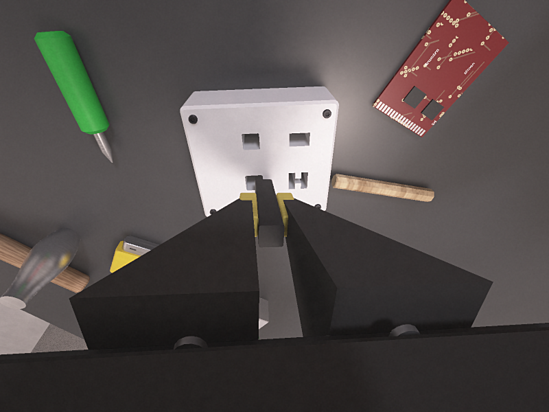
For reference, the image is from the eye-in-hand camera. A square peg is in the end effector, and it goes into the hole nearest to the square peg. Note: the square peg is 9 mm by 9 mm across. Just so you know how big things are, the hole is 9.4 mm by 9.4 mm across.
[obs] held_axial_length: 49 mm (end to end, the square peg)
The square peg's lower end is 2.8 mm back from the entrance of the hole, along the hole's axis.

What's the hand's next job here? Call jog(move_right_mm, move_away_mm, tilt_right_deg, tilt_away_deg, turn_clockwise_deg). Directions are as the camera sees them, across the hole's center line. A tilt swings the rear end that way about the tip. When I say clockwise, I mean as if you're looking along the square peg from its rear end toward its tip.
jog(-4.8, -0.9, -2, 13, -5)
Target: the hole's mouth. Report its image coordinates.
[254, 183]
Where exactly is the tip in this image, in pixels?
[263, 187]
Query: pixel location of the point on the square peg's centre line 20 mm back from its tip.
[265, 202]
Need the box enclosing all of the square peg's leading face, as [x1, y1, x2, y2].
[254, 179, 272, 195]
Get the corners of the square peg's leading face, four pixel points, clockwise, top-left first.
[255, 179], [272, 179], [271, 195], [254, 195]
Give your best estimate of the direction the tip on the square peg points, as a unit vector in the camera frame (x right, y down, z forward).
[-0.09, -0.41, 0.91]
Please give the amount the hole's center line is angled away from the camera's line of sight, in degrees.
33
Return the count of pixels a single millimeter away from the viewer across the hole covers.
1.6
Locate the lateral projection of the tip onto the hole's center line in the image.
[254, 185]
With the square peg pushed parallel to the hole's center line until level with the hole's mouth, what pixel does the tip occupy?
[263, 184]
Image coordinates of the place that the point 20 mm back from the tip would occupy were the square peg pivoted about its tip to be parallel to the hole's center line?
[264, 211]
